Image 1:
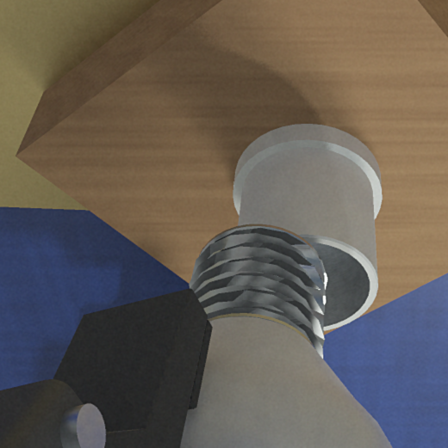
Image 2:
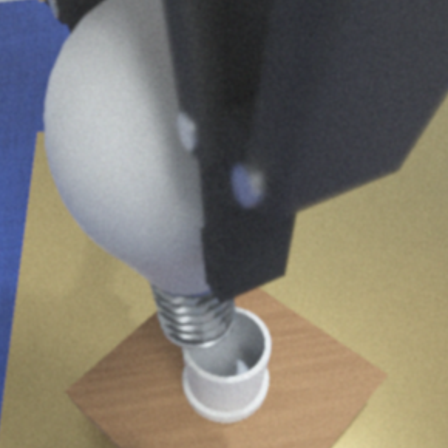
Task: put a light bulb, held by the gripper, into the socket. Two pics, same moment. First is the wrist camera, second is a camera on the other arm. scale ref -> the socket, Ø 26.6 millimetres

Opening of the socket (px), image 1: [305, 287]
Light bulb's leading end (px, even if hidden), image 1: [261, 272]
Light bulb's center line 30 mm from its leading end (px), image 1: [244, 391]
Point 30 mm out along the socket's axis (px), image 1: [301, 415]
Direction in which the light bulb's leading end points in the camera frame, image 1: [0.01, -0.57, 0.82]
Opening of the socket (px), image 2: [226, 342]
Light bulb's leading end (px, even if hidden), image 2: [198, 321]
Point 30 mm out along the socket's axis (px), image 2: [227, 285]
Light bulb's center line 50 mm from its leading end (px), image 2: [179, 183]
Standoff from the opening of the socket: 3.2 mm
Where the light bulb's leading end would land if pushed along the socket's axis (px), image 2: [198, 326]
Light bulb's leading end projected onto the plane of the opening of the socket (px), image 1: [262, 260]
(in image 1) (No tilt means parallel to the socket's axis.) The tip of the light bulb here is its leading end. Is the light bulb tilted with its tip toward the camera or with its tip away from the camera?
It's tilted 7° with its tip away from the camera.
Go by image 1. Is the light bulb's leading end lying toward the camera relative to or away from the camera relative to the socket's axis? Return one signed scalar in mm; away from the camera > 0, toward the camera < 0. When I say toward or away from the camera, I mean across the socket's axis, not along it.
-7.3
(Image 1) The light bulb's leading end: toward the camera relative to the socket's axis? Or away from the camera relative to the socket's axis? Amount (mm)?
Toward, 7.3 mm
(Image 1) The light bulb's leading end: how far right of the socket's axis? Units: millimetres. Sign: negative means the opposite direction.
-8.9
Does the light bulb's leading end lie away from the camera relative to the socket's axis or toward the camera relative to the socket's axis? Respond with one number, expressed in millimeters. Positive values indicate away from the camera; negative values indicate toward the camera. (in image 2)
6.7
